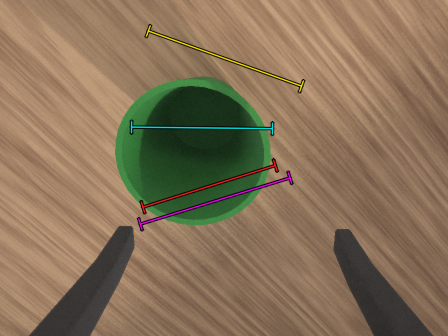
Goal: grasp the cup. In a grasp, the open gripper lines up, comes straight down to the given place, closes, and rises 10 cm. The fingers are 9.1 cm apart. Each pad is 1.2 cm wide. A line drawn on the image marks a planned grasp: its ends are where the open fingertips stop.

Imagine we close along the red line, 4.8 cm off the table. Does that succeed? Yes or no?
No
